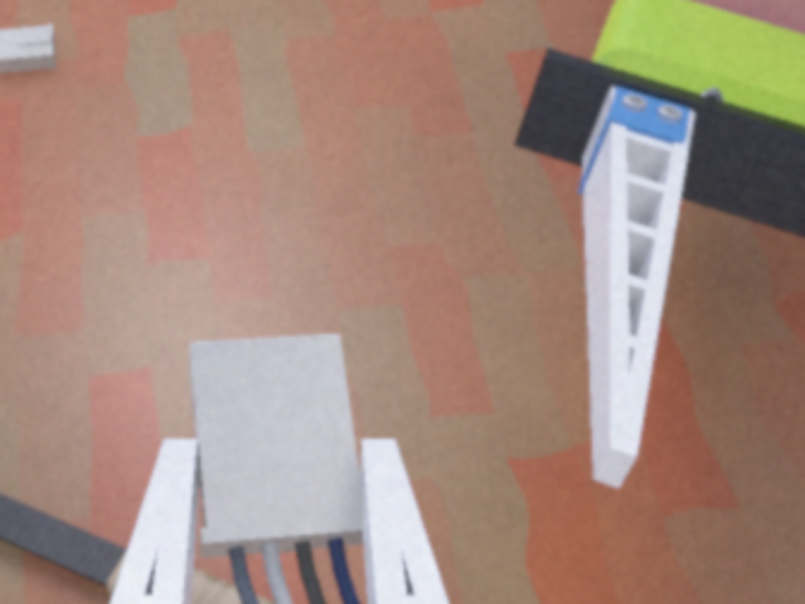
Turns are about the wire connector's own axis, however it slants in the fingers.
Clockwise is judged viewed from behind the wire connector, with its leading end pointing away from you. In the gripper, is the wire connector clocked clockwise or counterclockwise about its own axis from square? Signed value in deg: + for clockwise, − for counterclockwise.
6
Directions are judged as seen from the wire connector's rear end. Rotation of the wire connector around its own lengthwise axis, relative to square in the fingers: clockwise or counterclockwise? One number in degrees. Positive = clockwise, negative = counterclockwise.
6
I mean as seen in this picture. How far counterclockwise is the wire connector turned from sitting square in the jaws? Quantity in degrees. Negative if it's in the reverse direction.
-6
